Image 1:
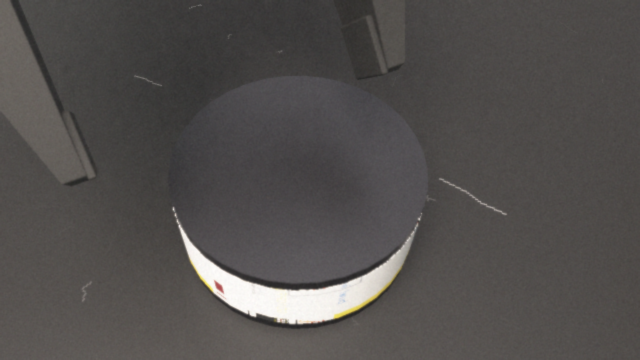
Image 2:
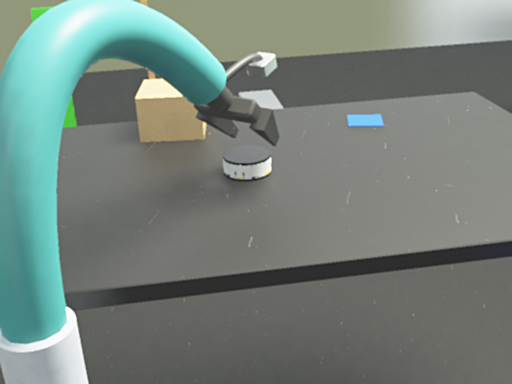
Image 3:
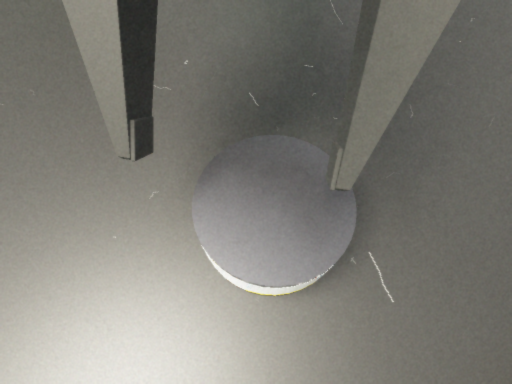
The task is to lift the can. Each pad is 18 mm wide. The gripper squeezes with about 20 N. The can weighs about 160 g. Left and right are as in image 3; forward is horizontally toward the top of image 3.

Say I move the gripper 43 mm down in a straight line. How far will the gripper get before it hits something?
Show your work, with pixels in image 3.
Path of the gripper's tip: [234, 170] to [239, 209]
Height above the table: 68 mm to 25 mm
After 28 mm, a finger hits the can at [316, 203].
Answer: About 28 mm
